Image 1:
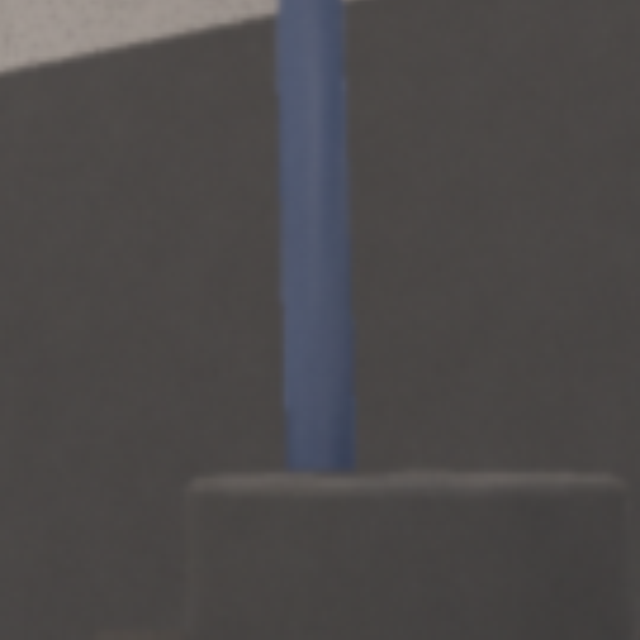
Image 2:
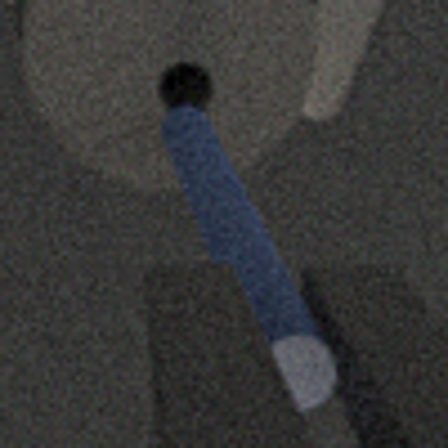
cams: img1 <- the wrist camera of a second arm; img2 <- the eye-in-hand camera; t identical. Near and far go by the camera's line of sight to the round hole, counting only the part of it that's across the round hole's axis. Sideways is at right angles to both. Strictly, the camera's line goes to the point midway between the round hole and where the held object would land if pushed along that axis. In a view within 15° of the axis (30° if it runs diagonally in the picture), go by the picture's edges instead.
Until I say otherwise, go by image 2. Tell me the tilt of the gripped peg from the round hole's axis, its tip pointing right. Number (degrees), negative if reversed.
-1
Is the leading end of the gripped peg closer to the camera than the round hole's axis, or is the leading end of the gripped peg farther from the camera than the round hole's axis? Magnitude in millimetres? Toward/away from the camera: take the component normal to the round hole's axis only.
3.9 mm farther
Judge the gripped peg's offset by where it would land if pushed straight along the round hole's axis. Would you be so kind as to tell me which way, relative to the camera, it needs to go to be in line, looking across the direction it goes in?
Toward the camera
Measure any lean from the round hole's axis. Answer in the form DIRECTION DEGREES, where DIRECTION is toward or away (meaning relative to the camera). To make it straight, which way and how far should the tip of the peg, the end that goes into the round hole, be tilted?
toward 2
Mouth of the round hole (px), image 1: (349, 477)
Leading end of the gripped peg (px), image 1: (321, 469)
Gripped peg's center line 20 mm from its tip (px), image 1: (314, 203)
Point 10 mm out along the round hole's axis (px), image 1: (343, 338)
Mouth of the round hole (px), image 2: (185, 89)
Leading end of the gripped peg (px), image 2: (186, 130)
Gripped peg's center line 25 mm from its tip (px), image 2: (221, 206)
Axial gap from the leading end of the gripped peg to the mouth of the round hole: 0.5 mm
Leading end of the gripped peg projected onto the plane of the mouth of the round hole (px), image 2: (185, 129)
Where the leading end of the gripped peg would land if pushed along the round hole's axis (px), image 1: (321, 475)
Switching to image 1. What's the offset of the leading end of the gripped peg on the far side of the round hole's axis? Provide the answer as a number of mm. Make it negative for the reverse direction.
+3.7
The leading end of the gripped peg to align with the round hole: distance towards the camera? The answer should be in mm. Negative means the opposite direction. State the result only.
+3.7
